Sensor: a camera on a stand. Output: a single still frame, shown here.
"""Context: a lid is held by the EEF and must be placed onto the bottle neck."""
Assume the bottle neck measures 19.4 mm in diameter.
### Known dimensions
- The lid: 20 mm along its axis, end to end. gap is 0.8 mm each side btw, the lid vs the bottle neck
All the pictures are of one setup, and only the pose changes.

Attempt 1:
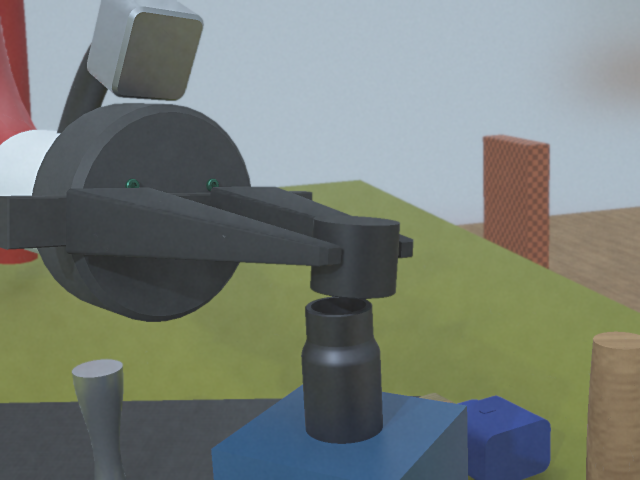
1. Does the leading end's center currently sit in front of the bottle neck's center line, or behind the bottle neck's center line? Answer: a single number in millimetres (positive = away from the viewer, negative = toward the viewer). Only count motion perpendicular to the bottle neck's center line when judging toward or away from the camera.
1
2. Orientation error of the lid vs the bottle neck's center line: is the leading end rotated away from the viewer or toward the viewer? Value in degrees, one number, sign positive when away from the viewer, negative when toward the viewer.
-5
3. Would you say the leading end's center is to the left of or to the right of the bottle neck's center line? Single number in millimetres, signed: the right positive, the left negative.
4
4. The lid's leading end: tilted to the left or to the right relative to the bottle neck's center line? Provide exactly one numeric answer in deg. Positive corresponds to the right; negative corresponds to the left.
-6

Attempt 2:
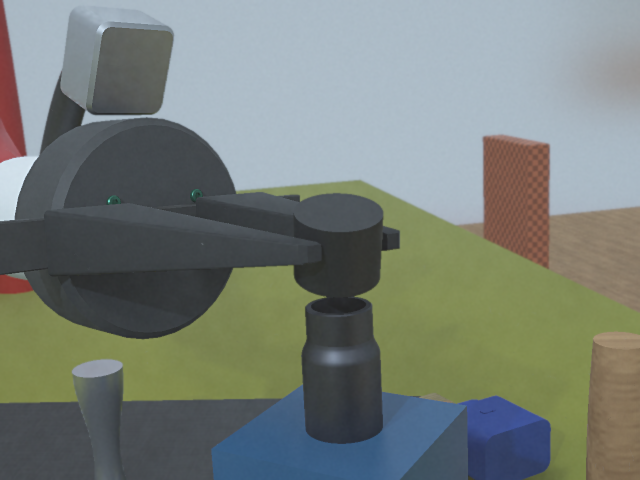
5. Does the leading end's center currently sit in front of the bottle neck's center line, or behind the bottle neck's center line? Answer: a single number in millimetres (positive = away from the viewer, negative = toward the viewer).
0
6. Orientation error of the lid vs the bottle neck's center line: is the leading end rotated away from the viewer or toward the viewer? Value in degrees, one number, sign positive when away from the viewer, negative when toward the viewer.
15
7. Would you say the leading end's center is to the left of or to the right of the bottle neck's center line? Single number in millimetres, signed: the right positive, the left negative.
0
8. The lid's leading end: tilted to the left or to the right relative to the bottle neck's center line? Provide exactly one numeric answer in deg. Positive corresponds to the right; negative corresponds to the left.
-4

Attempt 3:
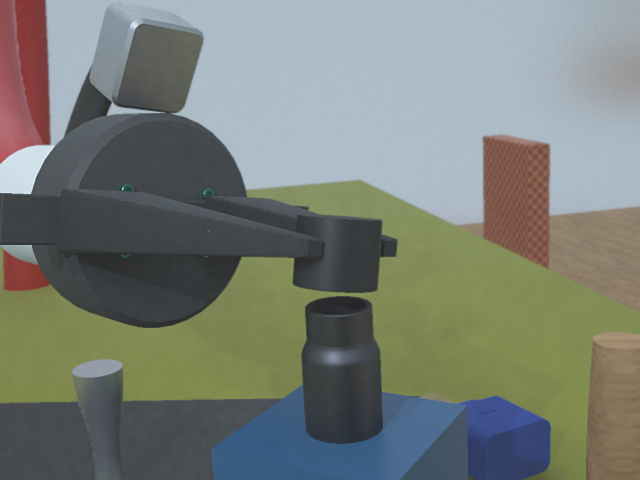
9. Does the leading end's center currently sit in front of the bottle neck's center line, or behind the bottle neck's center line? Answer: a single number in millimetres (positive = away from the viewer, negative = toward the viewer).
2
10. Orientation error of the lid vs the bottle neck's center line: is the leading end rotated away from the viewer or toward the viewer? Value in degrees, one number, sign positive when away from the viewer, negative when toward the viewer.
-9
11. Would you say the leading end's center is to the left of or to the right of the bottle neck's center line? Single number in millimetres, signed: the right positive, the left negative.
-1
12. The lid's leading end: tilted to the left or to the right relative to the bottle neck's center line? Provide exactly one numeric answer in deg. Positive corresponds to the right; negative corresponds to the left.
-7

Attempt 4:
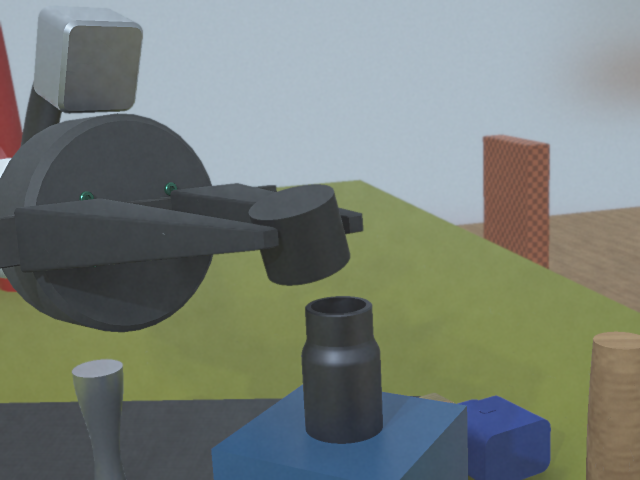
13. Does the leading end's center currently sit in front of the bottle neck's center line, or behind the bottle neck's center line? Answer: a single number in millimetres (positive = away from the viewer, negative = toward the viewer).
3
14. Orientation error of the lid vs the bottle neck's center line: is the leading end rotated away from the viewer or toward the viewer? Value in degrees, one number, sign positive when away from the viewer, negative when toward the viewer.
9
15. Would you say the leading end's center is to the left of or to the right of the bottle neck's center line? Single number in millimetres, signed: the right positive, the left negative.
-8
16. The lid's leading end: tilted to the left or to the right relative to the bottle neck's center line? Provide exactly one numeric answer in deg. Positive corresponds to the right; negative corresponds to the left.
11
